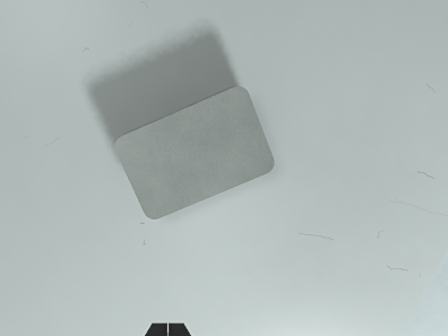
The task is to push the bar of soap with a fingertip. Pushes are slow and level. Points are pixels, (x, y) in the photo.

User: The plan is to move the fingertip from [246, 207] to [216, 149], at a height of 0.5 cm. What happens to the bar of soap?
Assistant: It slides, and turns counterclockwise by about 20° (seen from above).
